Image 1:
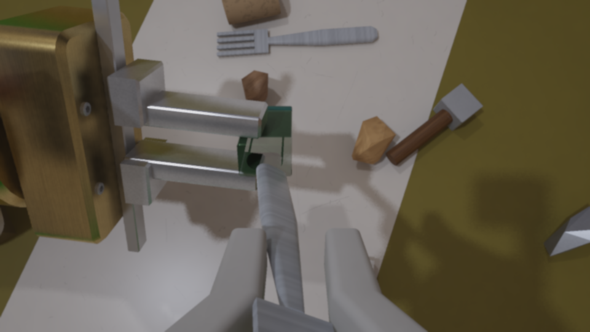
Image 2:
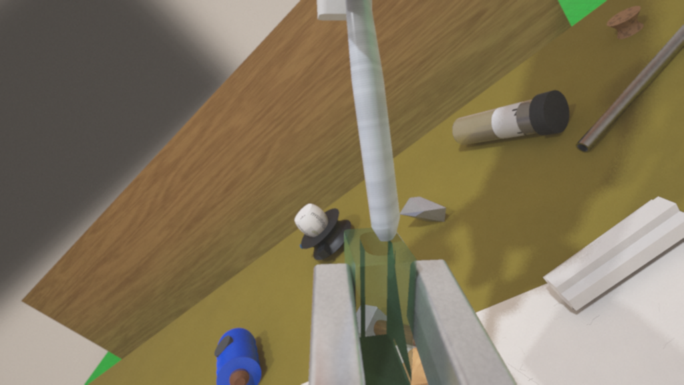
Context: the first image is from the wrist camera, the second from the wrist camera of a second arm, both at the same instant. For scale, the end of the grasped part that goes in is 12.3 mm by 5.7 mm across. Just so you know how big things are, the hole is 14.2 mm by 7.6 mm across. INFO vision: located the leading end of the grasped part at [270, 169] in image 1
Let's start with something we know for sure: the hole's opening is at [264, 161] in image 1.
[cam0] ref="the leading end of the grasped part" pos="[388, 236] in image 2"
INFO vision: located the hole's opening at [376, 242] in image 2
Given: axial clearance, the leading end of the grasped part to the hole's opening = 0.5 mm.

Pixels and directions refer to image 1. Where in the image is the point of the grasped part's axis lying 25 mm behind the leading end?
[275, 198]

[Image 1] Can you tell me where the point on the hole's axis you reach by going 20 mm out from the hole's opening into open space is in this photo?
[261, 188]

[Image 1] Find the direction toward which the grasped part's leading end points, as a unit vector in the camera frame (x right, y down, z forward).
[-0.11, -0.38, 0.92]

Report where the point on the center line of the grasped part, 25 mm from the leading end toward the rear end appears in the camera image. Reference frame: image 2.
[375, 140]

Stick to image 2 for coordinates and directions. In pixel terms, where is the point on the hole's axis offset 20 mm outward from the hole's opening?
[377, 166]

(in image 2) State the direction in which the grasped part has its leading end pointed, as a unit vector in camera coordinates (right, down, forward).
[0.15, 0.97, 0.19]

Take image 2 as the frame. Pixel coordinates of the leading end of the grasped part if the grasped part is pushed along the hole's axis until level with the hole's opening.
[388, 238]

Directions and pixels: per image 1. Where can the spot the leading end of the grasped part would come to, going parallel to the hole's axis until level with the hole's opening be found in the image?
[270, 169]

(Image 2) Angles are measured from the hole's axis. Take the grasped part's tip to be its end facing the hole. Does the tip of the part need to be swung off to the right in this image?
No.

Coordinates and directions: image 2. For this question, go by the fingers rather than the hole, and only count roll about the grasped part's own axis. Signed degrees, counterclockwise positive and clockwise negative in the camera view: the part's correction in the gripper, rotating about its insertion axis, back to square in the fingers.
28°

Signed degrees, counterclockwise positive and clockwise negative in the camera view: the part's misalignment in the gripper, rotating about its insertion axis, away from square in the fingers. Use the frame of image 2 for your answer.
-28°

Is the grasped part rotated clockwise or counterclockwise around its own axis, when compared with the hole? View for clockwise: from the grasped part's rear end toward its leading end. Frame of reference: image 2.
clockwise

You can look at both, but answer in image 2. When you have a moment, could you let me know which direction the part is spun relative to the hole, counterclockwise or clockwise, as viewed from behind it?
Clockwise

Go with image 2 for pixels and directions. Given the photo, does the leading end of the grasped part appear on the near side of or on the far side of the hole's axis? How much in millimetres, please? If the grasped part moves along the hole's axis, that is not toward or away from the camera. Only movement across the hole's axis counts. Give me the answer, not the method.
3 mm to the far side

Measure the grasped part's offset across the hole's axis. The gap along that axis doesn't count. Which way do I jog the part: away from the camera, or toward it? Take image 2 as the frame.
toward

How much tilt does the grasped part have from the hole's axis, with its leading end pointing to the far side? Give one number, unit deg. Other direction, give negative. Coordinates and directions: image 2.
-5

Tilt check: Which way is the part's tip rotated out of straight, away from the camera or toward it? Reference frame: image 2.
The tip is rotated 5° toward the camera.

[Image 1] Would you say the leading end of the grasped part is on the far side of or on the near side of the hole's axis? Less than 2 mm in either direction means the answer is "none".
far side

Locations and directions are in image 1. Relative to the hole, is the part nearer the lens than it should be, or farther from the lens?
Farther

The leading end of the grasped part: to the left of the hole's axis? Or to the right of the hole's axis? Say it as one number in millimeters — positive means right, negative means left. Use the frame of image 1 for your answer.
3

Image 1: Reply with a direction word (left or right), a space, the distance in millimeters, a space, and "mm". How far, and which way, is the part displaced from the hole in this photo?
right 3 mm

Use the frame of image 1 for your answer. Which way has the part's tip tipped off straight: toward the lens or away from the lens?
Away from the lens, by 7°.

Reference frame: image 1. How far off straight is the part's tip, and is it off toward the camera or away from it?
7°, away from the camera
